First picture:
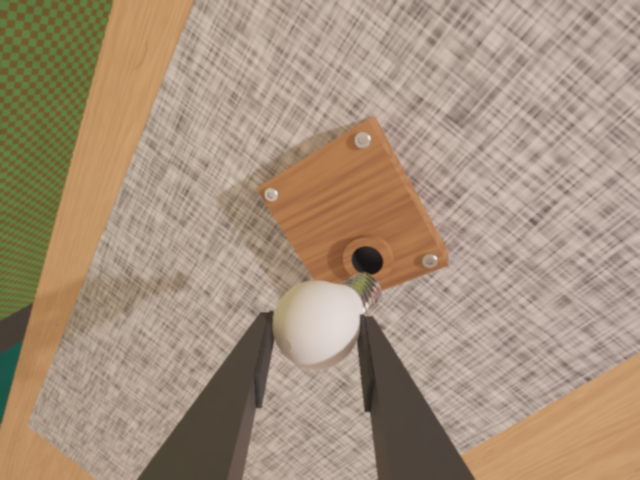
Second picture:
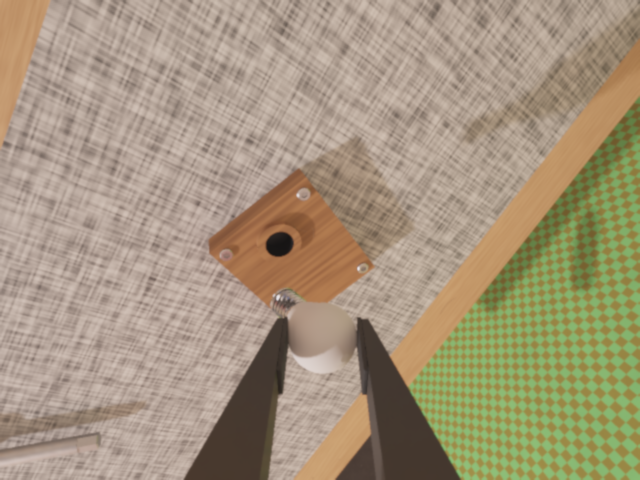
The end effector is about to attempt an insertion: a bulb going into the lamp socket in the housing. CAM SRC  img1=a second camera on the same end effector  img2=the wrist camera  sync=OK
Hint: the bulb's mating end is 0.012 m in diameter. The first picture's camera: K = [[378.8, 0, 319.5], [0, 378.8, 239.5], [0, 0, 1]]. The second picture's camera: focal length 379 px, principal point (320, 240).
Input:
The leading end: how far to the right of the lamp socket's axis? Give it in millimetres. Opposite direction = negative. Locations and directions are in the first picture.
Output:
3.7

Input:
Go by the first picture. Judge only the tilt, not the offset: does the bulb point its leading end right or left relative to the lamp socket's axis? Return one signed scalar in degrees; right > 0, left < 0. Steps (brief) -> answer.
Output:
Leading end at (366, 288)
30 mm back along its center line: (307, 329)
If it were straight, that would be at (346, 345)
The difference has a component of 41.7 px left
At about 3.78 px/mm, that's 41.7 / 3.78 = 11.0 mm
Its back end leans asin(11.0 / 30) = 22° that way, so its leading end points right
=> 22

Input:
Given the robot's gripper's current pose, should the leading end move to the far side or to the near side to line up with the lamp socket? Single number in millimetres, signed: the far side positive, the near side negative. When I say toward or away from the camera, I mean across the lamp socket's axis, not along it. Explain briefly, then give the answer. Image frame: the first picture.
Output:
The first picture: leading end at (366, 288), lamp socket at (367, 260)
The second picture: leading end at (282, 299), lamp socket at (279, 244)
Let g be the gap along the axis, d the offset away from the first picture's camera, and s the offset to the right in the first picture
s ≈ 3.7 mm
In the first picture it looks 8.4 mm out along the axis: 0.46 g + 0.89 d - 0.02 s = 8.4
In the second picture it looks 20.9 mm out along the axis: 0.5 g - 0.76 d - 0.42 s = 20.9
Solving: g = 33.3 mm, d = -7.7 mm
=> 7.7
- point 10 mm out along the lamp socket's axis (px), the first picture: (362, 271)
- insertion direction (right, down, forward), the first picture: [0.29, -0.38, 0.88]
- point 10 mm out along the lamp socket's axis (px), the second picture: (283, 255)
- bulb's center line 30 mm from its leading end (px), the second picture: (329, 343)
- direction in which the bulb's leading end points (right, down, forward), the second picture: [-0.61, -0.39, 0.69]
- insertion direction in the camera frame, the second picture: [-0.27, -0.46, 0.85]
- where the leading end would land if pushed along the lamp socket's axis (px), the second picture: (269, 258)
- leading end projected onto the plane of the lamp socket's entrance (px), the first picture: (381, 248)
